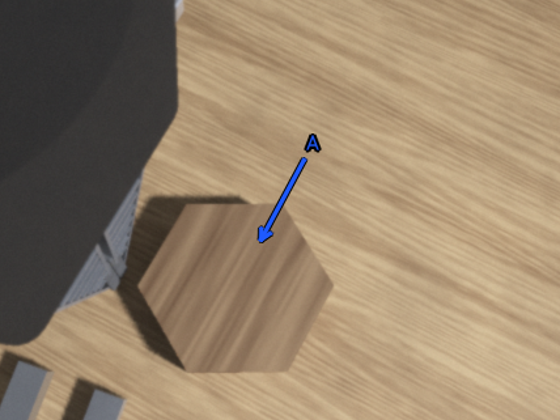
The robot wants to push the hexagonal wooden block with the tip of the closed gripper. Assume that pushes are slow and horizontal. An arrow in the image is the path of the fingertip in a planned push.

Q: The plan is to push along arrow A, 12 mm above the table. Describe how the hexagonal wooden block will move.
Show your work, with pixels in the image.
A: The push goes from (304, 159) to (260, 239).
In the image, it goes mostly down.
The center of mass is at (233, 290).
The push's line passes through the center of mass.
Pushing down, through the center of mass, slides it with almost no turn.
Answer: It slides along with almost no turn.
